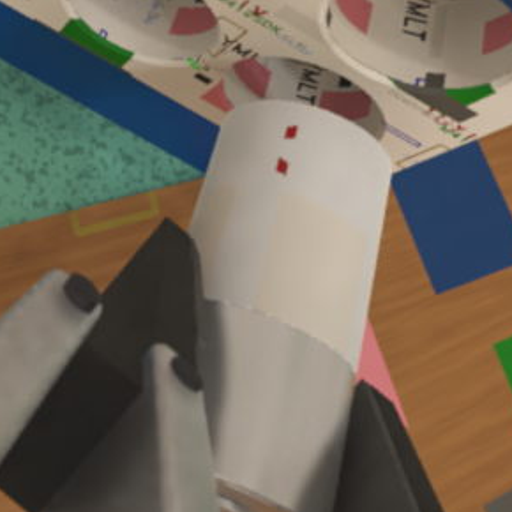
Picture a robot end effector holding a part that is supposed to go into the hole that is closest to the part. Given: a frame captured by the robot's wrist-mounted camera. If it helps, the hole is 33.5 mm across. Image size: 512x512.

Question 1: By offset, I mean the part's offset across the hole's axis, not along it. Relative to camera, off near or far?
Near
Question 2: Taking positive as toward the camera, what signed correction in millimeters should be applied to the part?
-6 mm
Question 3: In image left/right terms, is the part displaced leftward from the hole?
No
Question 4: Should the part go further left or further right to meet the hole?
left
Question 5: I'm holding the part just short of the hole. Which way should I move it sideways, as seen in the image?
Left.
